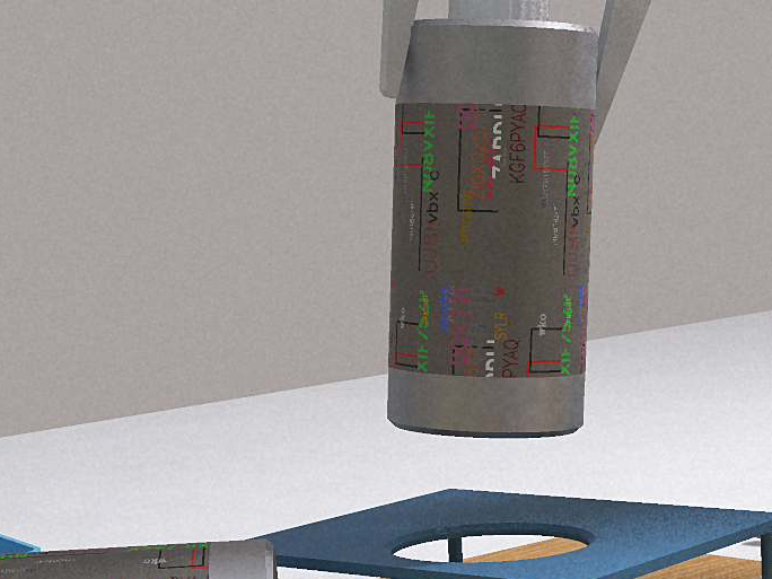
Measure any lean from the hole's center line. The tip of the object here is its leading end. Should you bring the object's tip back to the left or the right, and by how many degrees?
The right, 4°

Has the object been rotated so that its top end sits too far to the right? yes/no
yes
